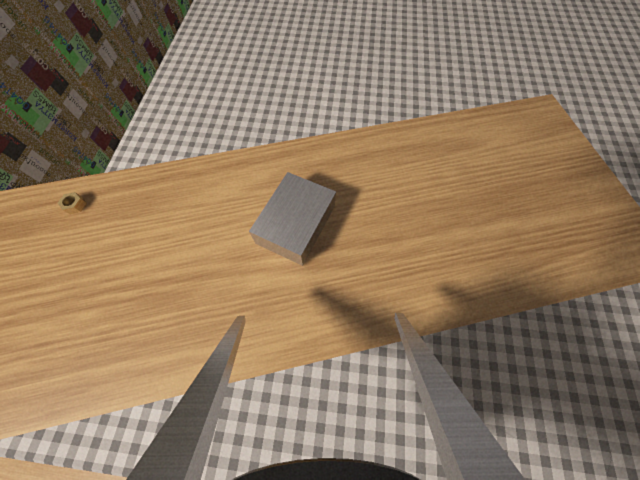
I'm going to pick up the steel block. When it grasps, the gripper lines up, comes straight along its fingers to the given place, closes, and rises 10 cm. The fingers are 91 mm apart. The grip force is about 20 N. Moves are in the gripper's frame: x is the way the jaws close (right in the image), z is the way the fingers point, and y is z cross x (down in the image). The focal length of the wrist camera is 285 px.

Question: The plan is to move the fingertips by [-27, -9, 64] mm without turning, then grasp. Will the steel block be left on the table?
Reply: Yes.
